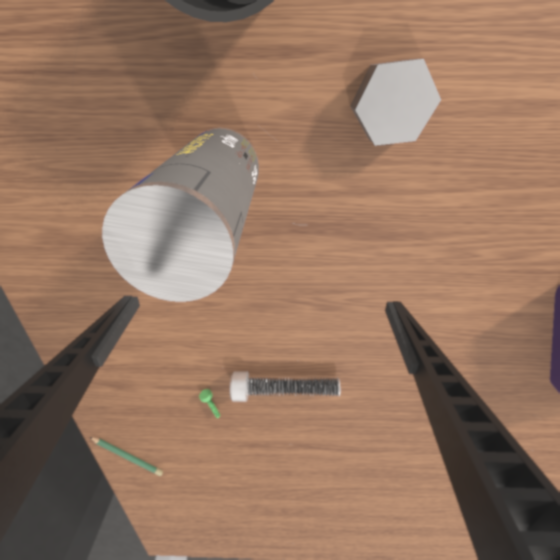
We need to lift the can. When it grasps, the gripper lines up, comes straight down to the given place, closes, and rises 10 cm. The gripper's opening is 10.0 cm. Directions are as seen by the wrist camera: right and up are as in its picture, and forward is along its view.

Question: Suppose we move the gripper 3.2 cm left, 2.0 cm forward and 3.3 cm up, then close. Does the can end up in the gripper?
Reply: Yes

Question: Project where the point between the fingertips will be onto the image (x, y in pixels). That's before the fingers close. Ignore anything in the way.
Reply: (195, 229)

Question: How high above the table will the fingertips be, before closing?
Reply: 11.2 cm

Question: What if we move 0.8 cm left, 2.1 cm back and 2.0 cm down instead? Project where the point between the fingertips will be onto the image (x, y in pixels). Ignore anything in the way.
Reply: (236, 364)

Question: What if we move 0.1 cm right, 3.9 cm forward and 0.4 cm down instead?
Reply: (267, 305)

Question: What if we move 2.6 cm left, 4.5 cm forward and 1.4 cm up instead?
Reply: (217, 270)

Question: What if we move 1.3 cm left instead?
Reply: (229, 303)

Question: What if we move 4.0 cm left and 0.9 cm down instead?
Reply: (164, 326)

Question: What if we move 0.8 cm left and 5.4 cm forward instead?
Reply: (253, 296)

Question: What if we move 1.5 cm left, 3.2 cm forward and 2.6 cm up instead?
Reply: (235, 247)
